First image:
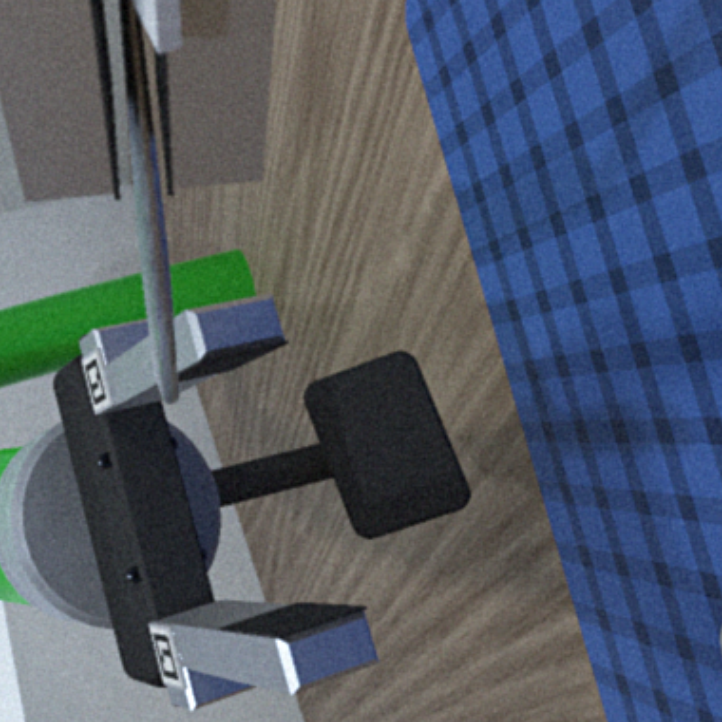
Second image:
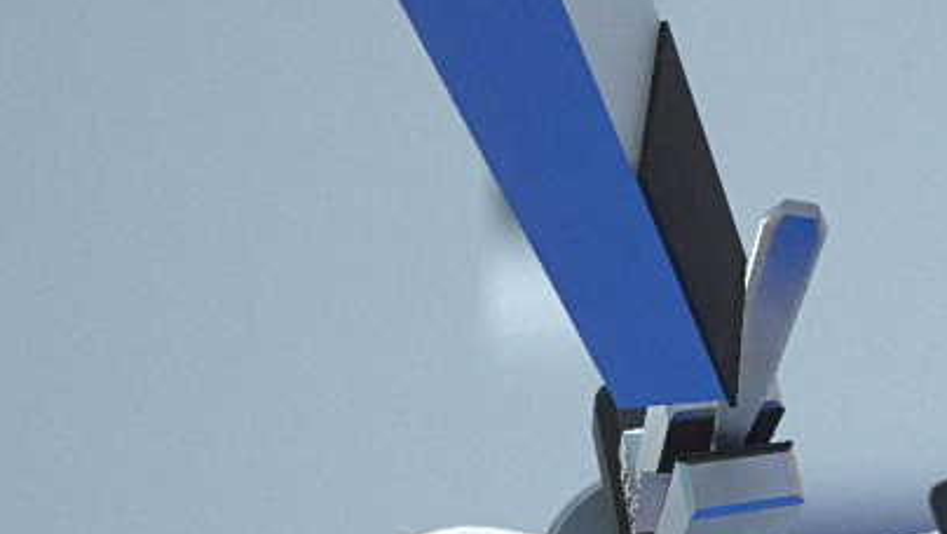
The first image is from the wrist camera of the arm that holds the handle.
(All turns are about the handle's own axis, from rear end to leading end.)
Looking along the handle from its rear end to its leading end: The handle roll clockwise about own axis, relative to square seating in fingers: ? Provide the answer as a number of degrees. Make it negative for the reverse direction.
-15
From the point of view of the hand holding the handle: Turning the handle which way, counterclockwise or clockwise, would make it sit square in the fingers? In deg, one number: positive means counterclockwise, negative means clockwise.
-15
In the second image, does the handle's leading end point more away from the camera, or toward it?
Toward
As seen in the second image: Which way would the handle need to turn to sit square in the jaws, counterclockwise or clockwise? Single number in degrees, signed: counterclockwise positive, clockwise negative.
15
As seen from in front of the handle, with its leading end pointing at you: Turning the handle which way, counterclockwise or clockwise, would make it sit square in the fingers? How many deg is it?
15 degrees counterclockwise
